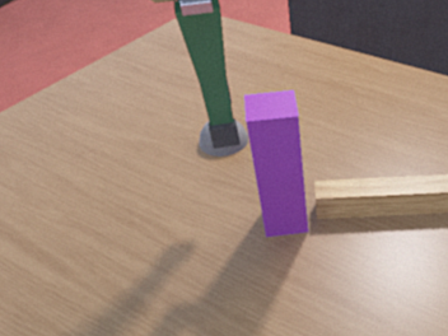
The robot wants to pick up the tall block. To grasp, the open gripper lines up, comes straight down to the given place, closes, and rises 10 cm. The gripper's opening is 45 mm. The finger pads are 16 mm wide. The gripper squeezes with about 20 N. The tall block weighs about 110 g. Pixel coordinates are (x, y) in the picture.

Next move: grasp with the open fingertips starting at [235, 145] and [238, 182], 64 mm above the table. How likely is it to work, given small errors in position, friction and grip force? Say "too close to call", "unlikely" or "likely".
unlikely
